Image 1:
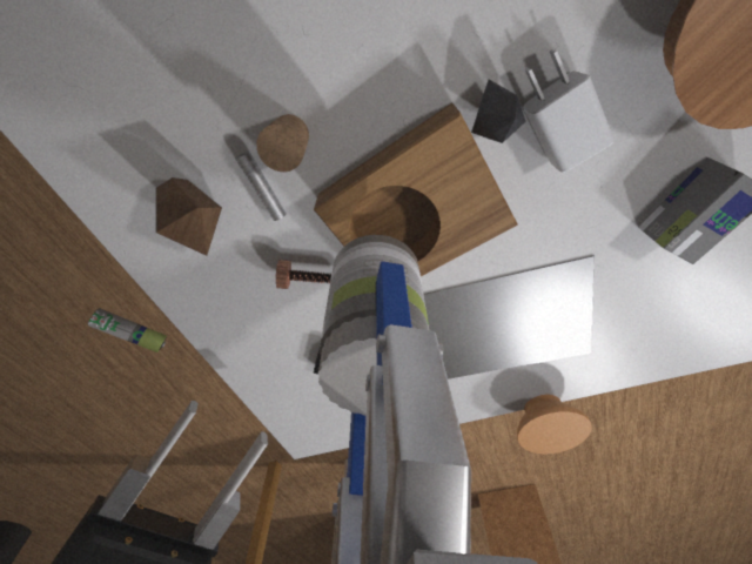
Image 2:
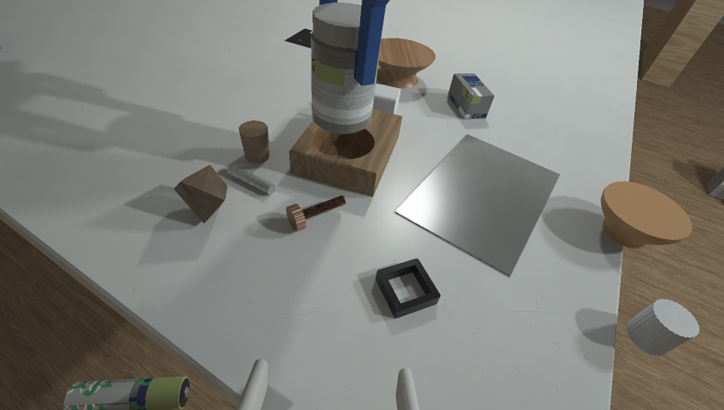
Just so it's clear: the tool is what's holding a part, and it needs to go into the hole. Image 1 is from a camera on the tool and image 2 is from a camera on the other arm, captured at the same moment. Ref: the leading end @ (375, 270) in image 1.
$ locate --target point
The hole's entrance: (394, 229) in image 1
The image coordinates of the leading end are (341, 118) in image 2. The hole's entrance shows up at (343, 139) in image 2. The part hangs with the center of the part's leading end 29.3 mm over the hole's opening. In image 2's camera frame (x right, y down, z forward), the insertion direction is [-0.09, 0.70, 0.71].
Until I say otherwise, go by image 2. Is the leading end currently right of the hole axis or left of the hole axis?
Left

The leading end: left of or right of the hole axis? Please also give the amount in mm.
Left, 2.9 mm

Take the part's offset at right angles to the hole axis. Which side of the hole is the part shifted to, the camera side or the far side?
The camera side, 13.8 mm.

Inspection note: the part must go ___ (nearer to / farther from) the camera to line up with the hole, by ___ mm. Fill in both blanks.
Farther from, 13.8 mm
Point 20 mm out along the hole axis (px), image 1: (396, 246)
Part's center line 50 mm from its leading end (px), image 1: (375, 336)
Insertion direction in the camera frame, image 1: [0.00, -0.58, 0.82]
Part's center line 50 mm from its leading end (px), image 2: (345, 52)
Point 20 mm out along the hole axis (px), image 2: (345, 119)
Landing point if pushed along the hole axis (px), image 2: (339, 149)
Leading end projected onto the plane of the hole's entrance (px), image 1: (375, 243)

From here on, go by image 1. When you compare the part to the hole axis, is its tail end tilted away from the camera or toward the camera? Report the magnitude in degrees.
0°
